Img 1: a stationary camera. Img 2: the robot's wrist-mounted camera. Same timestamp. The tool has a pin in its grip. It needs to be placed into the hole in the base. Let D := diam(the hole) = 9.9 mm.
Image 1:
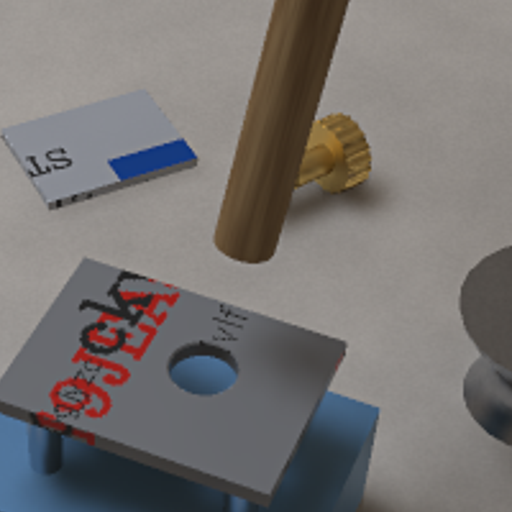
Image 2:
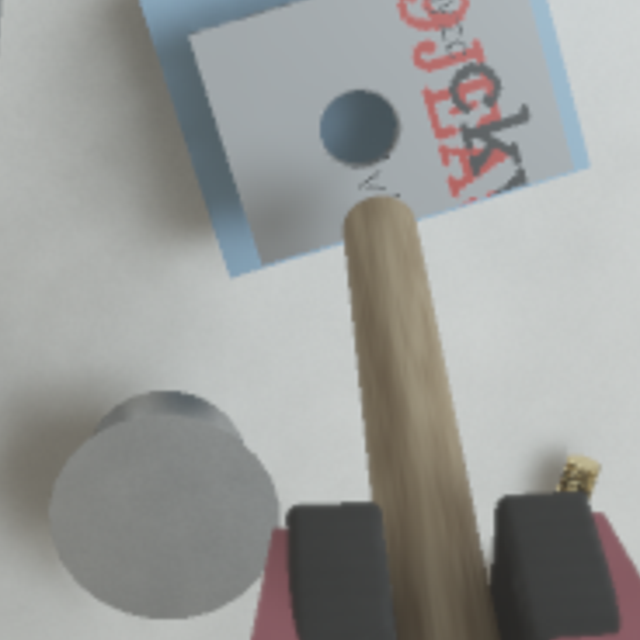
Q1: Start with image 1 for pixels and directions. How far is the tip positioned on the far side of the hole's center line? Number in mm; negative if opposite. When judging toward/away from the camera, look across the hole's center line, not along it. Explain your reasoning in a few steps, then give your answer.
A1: Image 1: tip at [244, 244], hole at [204, 367]
Image 2: tip at [380, 228], hole at [359, 129]
Let g be the gap along the axis, d the offset away from image 1's camera, and s the offset to the right in image 1
s ≈ 4.3 mm
In image 1 it looks 17.0 mm out along the axis: 0.69 g + 0.73 d - 0.01 s = 17.0
In image 2 it looks 11.2 mm out along the axis: 0.22 g + 0.97 d + 0.13 s = 11.2
Solving: g = 17.2 mm, d = 7.1 mm
Answer: 7.1
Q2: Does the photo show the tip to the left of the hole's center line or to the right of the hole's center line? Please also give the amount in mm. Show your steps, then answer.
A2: Tip at [244, 244], hole at [204, 367]
Gap along the axis ≈ 17.4 mm
Pushed straight in, it lands at [236, 334]
Its miss has a component of 30.1 px right
Scale that way ≈ 6.99 px/mm
Offset = 30.1 / 6.99 = 4.3 mm
Answer: 4.3 mm right
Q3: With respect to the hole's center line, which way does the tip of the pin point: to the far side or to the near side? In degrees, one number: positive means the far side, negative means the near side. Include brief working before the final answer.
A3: If it were straight, the pin would be seen about 48° from end-on
It's seen about 57° from end-on
Its back end leans 57 - 48 = 9° to the far side, so its tip points to the near side
Answer: -9
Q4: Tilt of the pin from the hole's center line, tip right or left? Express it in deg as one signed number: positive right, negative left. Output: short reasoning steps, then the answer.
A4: Tip at [244, 244]
30 mm back along its center line: [300, 42]
If it were straight, that would be at [260, 57]
The difference has a component of 39.2 px right
At about 8.26 px/mm, that's 39.2 / 8.26 = 4.7 mm
Its back end leans asin(4.7 / 30) = 9° that way, so its tip points left
Answer: -9
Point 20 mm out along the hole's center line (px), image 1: [210, 263]
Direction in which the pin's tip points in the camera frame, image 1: [-0.20, 0.70, 0.68]
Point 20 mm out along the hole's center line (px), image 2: [378, 164]
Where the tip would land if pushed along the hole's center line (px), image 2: [363, 192]
